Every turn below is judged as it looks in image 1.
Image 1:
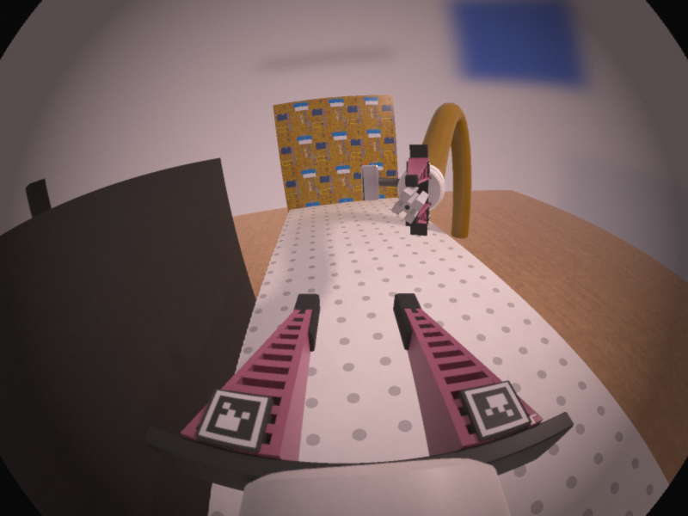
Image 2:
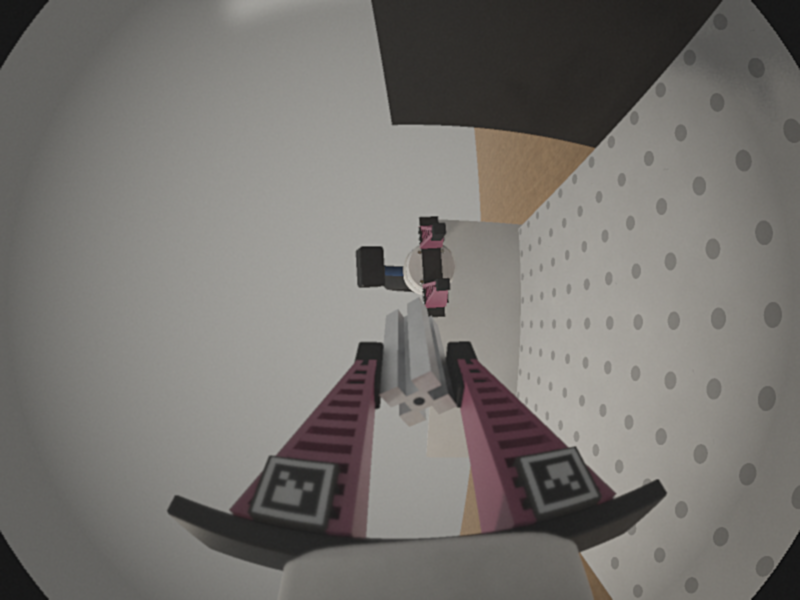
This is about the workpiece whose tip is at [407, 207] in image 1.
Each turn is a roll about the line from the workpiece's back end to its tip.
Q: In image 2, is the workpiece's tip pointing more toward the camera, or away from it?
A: away

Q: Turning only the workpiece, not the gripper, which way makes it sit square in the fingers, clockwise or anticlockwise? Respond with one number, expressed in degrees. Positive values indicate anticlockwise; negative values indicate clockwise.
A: 32

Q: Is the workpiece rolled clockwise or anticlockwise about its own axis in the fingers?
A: clockwise
